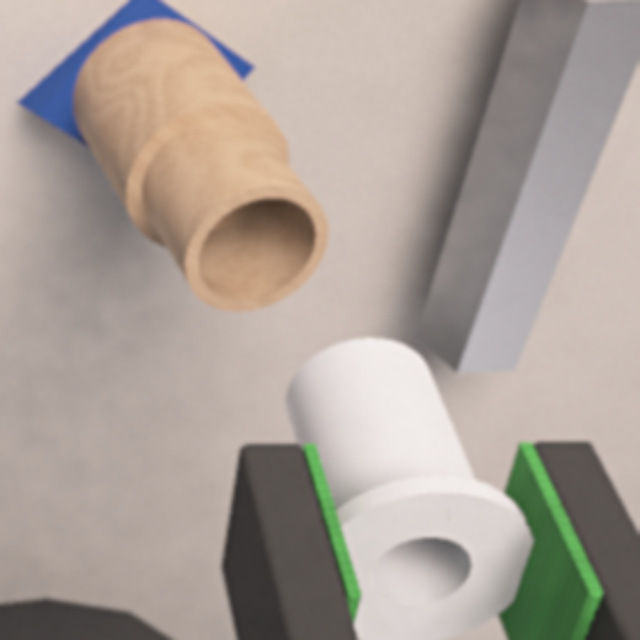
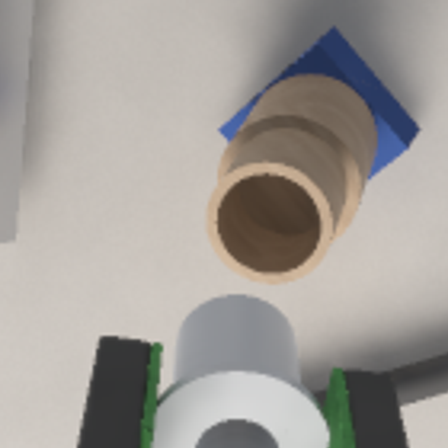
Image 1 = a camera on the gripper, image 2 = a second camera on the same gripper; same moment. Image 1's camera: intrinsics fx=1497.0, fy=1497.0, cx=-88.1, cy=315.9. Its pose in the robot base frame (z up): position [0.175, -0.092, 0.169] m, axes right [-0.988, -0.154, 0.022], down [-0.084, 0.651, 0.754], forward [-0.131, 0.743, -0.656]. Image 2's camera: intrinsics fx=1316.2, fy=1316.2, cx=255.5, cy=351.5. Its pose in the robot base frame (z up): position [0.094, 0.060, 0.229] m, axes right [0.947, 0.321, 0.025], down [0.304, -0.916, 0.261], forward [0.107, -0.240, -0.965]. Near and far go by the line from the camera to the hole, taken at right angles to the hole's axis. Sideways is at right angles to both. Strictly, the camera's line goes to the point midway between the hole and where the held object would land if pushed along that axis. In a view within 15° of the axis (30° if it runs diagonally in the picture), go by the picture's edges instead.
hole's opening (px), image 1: (257, 250)
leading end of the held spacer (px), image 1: (357, 394)
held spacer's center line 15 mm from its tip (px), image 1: (394, 497)
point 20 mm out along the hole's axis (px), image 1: (324, 348)
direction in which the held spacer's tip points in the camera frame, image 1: [0.01, -0.61, 0.79]
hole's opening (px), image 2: (268, 224)
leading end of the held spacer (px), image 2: (236, 350)
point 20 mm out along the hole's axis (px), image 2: (241, 278)
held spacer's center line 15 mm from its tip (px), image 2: (236, 410)
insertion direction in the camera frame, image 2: [0.18, -0.43, 0.88]
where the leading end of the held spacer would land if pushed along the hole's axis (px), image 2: (280, 252)
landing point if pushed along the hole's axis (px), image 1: (242, 226)

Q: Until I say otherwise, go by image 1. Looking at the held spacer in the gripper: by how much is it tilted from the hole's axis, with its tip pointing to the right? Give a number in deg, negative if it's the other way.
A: 10.1

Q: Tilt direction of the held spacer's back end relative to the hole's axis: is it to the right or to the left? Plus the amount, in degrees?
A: left, 10.1°

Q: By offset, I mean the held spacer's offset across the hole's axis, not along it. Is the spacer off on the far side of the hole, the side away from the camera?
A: No

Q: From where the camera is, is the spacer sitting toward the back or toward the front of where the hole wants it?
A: front

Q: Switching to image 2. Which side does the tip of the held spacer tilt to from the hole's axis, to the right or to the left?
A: left

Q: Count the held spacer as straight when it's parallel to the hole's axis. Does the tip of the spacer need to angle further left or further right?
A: Further right

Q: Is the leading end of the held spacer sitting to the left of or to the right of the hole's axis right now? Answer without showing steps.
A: right

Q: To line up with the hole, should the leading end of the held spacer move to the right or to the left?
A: left
